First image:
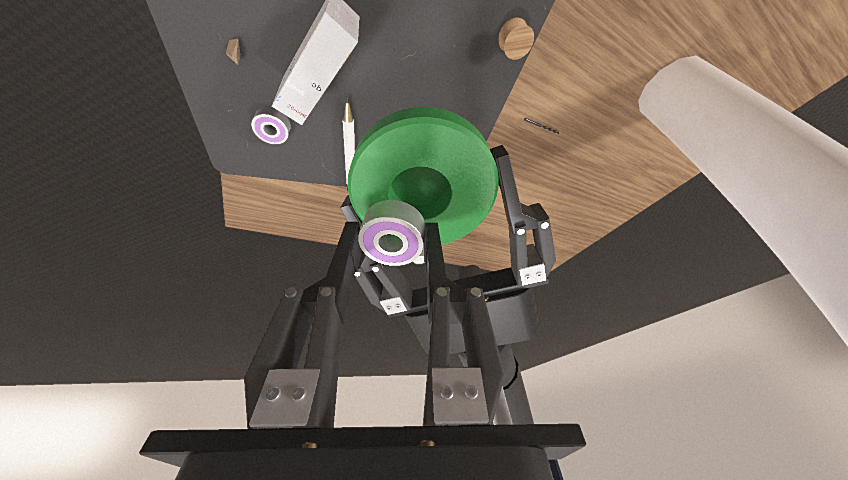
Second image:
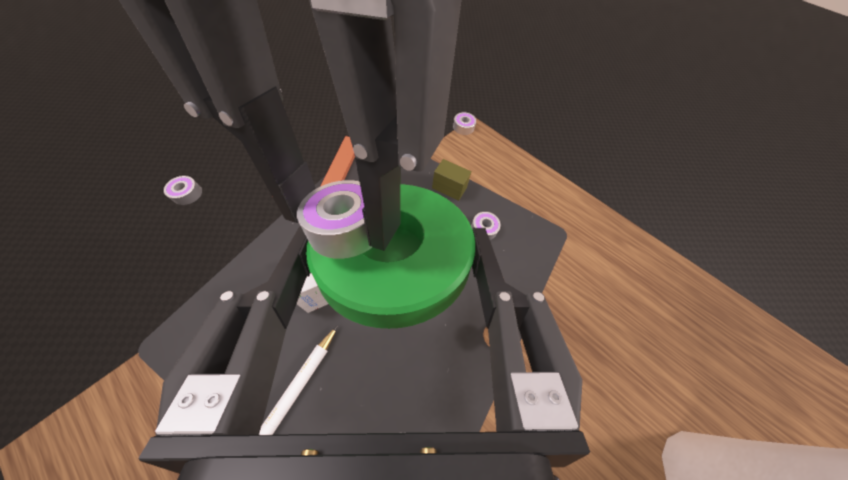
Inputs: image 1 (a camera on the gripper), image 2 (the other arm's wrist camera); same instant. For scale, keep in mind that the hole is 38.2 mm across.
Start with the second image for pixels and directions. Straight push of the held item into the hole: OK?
Not yet. Swing the held item's tail end 3° right and 3° to the near side, pivoting on its leading end. Shift the held item 21 mm right and 3 mm to the far side. Then push it straight in.
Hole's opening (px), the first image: (420, 195)
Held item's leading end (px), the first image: (394, 225)
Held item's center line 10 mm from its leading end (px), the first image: (392, 236)
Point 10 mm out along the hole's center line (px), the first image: (420, 205)
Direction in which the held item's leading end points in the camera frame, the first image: [0.06, -0.67, 0.74]
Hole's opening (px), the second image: (389, 233)
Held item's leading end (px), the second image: (347, 229)
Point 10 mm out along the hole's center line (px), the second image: (388, 220)
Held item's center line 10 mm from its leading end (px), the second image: (342, 214)
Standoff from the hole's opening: 12 mm
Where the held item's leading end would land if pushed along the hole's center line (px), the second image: (351, 243)
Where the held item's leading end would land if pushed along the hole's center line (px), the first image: (395, 213)
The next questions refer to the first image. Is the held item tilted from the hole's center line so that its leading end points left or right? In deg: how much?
5° right
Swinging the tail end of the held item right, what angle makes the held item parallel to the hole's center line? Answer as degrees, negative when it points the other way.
+5
